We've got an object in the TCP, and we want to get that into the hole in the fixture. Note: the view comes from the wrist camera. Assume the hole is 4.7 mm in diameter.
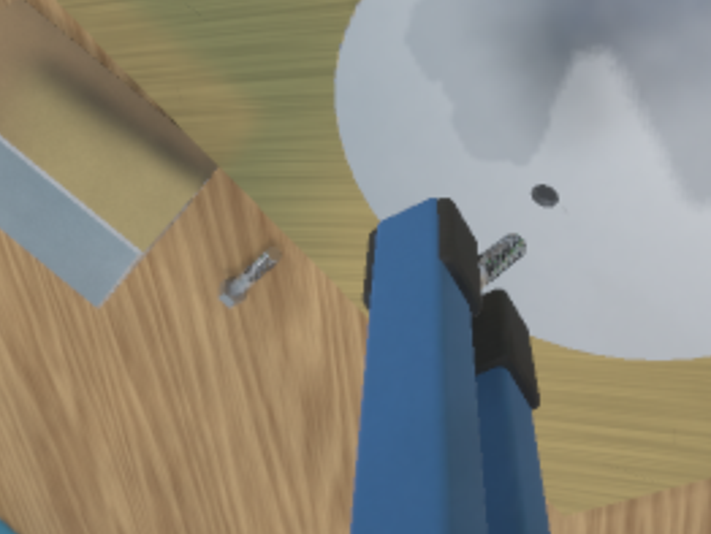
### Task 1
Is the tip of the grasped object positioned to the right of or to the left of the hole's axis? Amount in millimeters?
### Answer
Left, 1.5 mm
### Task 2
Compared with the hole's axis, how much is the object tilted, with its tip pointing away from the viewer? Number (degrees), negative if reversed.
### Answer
12
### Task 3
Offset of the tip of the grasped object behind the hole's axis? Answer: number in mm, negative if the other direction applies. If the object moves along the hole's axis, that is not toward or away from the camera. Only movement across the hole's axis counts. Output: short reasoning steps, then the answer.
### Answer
Tip at [515, 244], hole at [544, 196]
Gap along the axis ≈ 14.5 mm
Pushed straight in, it lands at [539, 184]
Its miss has a component of 9.0 px toward the viewer
Scale that way ≈ 4.56 px/mm
Offset = 9.0 / 4.56 = 2.0 mm
Answer: -2.0
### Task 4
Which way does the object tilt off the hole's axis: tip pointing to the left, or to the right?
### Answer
Right
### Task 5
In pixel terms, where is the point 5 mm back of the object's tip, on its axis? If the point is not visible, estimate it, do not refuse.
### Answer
[499, 257]
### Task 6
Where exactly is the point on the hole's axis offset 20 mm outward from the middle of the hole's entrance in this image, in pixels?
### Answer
[512, 283]
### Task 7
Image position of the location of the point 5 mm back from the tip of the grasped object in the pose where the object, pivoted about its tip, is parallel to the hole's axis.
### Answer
[506, 267]
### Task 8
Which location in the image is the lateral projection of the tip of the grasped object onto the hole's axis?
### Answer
[521, 257]
